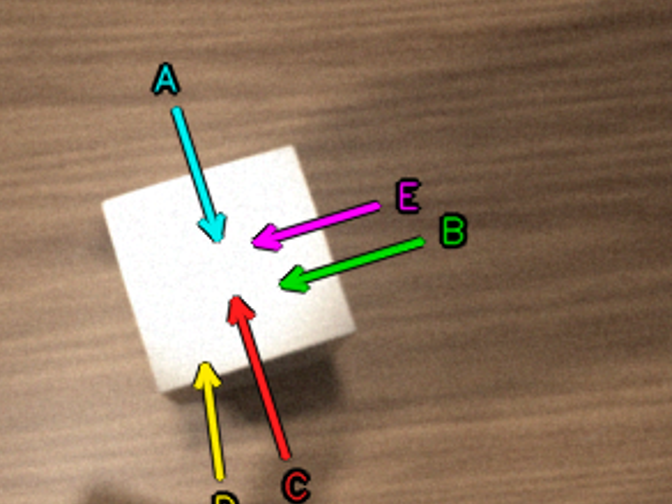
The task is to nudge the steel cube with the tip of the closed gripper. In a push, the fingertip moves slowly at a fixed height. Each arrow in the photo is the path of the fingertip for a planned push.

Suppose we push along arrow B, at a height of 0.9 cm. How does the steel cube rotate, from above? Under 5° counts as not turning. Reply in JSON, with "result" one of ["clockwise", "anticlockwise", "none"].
{"result": "none"}
